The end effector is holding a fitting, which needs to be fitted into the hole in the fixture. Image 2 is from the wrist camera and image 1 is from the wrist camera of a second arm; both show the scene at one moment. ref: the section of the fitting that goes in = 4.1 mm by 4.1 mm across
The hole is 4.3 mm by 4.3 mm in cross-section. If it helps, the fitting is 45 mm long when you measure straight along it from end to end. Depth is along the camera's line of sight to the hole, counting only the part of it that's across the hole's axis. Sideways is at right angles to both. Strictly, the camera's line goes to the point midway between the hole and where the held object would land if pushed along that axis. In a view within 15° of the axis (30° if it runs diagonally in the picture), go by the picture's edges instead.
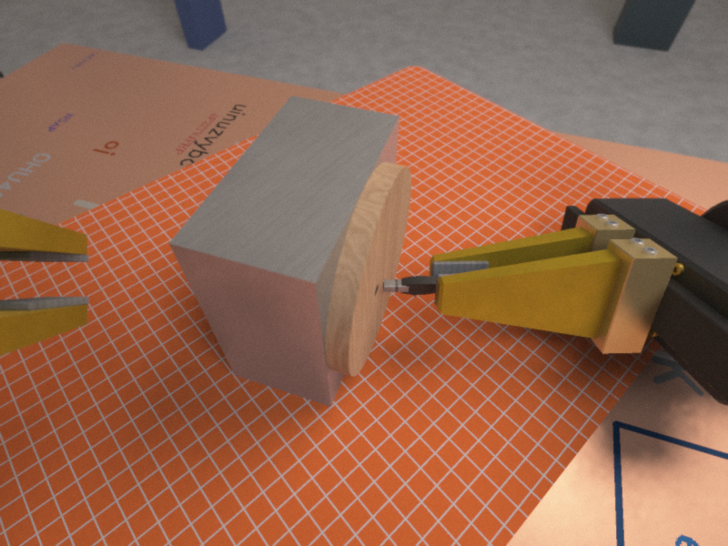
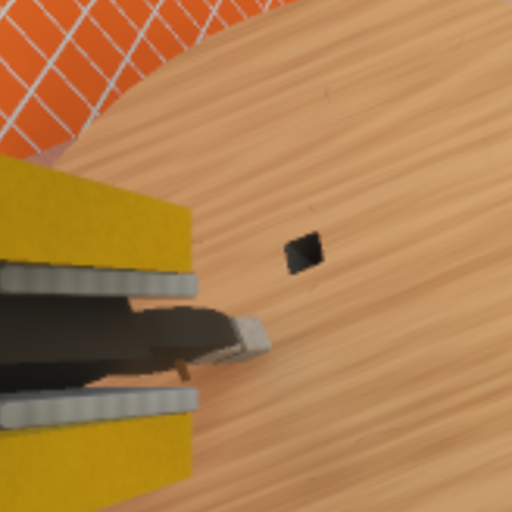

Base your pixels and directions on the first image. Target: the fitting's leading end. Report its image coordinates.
[383, 285]

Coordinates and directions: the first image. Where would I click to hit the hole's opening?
[376, 289]

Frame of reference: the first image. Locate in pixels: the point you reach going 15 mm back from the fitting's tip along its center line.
[418, 285]

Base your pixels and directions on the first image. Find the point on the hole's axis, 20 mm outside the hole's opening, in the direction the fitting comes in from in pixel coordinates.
[424, 302]

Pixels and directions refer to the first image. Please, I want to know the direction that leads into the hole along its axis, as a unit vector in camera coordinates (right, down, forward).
[-0.95, -0.25, 0.19]

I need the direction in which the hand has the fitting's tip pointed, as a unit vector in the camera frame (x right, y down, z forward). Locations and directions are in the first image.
[-1.00, 0.01, -0.03]

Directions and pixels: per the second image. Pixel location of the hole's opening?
[303, 253]

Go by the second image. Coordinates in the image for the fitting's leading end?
[250, 339]

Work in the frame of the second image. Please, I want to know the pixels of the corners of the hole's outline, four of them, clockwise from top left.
[283, 244], [318, 229], [324, 262], [289, 276]

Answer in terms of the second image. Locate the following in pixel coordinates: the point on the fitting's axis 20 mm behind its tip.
[127, 342]

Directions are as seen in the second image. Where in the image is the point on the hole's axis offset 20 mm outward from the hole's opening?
[175, 181]

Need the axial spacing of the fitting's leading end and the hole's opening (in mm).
0.8 mm

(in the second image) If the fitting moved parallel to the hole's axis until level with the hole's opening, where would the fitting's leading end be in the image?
[255, 341]

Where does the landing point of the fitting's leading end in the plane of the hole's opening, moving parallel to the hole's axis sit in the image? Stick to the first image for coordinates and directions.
[381, 285]

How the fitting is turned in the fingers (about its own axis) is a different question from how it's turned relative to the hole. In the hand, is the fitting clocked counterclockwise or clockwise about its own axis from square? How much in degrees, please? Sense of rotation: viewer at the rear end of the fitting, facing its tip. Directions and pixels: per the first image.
counterclockwise, 22.6°

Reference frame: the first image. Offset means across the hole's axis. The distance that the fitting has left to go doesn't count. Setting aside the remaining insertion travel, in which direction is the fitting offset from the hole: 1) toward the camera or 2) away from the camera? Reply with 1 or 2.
2

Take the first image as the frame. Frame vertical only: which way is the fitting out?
Toward the top

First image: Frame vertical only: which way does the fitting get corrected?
Toward the bottom

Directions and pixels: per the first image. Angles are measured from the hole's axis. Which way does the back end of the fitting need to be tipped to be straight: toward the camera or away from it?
The back end needs to be tipped toward the camera.

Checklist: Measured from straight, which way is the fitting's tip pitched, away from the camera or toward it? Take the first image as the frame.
The tip is pitched 12.3° toward the camera.

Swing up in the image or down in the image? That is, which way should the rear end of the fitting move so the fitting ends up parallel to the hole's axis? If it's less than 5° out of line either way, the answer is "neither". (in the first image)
down

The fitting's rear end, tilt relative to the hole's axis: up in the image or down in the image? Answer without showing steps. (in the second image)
down

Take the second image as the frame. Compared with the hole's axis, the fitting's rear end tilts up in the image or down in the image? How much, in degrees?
down, 13.6°
